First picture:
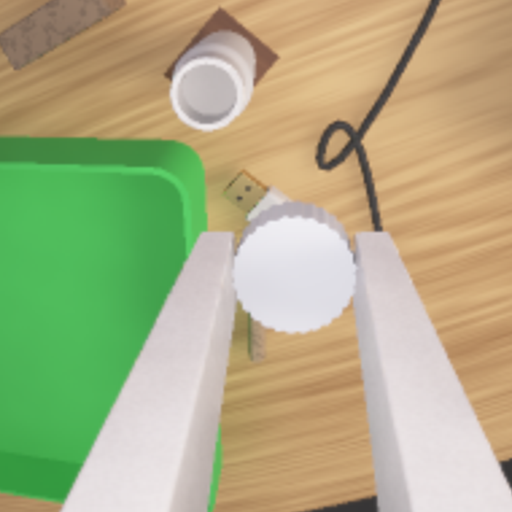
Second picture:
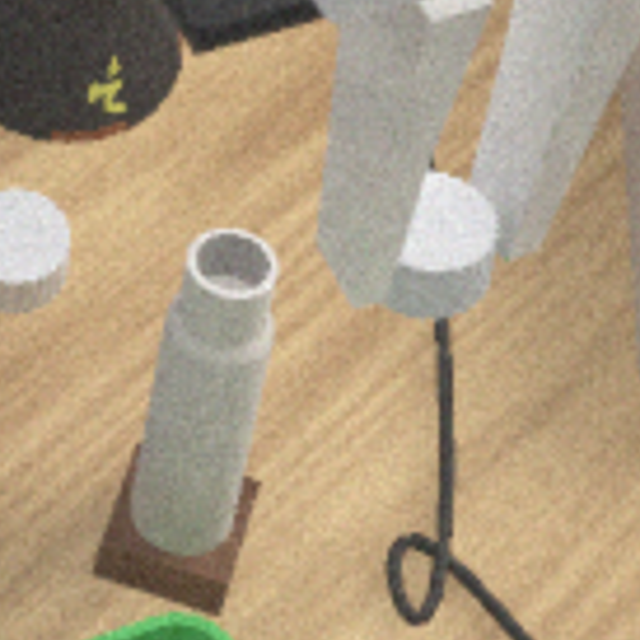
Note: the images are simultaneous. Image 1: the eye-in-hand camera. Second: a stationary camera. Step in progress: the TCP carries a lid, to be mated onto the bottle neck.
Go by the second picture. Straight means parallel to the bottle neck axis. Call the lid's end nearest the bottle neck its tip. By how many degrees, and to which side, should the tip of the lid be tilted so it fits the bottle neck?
4° to the left
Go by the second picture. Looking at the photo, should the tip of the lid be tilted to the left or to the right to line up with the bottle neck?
To the left.
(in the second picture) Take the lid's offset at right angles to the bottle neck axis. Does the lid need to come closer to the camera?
No.
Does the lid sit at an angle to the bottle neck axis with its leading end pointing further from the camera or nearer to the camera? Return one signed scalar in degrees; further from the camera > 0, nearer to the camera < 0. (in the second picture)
-1
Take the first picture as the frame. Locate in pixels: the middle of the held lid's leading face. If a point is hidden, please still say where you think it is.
(294, 256)
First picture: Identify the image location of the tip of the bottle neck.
(206, 94)
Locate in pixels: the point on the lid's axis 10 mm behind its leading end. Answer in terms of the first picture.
(294, 271)
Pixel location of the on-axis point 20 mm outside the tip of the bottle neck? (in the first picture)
(199, 107)
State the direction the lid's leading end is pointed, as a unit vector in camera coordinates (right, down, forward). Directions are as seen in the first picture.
[0.00, -0.17, 0.99]
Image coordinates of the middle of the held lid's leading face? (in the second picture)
(422, 268)
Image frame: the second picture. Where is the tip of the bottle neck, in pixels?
(232, 262)
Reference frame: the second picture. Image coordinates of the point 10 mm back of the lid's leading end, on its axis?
(428, 231)
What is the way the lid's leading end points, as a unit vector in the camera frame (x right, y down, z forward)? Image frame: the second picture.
[0.00, 0.78, 0.62]
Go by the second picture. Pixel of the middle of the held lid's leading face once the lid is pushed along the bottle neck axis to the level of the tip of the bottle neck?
(398, 358)
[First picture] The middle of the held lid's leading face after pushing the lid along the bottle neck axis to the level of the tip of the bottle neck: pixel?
(289, 217)
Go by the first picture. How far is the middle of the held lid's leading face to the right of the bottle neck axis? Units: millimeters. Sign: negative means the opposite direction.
19.9
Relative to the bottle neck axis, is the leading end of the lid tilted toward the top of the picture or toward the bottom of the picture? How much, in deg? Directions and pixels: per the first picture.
down, 3 degrees
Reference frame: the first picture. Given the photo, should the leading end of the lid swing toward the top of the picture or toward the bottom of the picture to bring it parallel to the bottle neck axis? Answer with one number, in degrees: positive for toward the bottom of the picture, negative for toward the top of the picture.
-3
